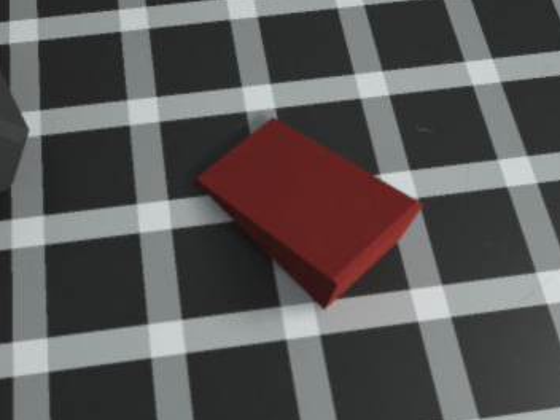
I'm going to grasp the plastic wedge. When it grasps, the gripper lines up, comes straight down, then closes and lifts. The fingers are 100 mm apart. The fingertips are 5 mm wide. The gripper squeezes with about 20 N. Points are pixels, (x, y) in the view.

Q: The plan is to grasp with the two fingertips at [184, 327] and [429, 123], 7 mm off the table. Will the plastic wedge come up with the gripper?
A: Yes
